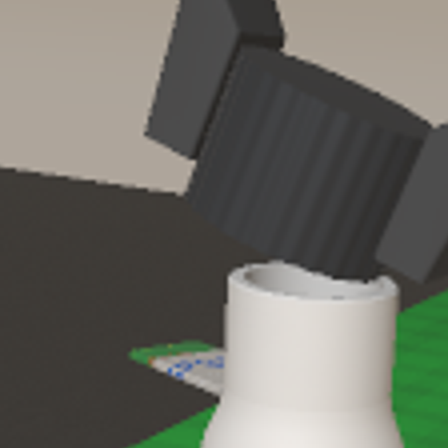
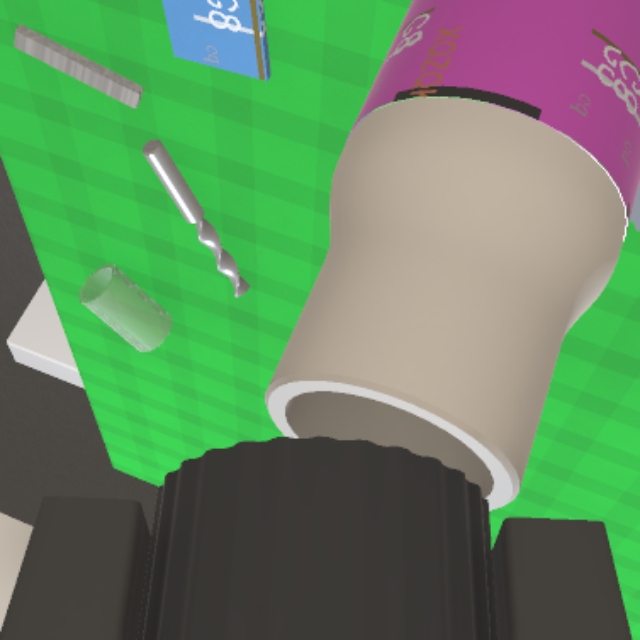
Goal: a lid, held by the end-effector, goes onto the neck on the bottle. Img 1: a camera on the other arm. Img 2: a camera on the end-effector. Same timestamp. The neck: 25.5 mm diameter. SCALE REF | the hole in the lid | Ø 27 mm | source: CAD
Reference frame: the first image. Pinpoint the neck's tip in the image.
(314, 279)
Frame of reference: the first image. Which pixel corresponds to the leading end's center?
(285, 233)
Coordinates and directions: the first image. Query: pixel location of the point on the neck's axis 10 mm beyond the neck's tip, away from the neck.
(318, 212)
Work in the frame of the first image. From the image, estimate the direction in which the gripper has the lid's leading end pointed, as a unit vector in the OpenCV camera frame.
[-0.41, 0.85, 0.34]
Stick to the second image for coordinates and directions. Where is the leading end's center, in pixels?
(322, 510)
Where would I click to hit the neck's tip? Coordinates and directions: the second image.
(386, 450)
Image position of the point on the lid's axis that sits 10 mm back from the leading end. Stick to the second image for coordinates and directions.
(318, 619)
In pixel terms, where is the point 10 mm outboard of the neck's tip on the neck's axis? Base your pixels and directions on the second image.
(349, 549)
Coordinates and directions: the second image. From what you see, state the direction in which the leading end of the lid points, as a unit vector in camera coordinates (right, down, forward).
[0.05, -0.77, 0.63]
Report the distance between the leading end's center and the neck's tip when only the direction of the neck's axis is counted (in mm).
6.8 mm
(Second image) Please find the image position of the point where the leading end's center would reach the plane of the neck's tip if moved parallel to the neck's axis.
(346, 446)
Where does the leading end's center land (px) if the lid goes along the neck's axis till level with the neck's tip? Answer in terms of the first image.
(282, 279)
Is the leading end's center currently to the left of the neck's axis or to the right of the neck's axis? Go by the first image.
Left
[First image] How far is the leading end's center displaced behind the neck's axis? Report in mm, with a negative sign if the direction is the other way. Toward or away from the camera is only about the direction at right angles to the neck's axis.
-0.9
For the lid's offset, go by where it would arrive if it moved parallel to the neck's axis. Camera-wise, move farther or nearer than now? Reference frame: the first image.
Farther
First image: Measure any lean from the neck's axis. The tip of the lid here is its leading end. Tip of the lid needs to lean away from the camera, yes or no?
No
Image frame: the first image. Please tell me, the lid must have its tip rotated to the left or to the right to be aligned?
To the right.
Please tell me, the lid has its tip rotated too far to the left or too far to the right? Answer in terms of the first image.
Too far to the left.
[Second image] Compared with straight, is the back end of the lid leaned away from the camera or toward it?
Toward the camera
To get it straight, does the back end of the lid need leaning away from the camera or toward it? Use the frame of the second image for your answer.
Away from the camera
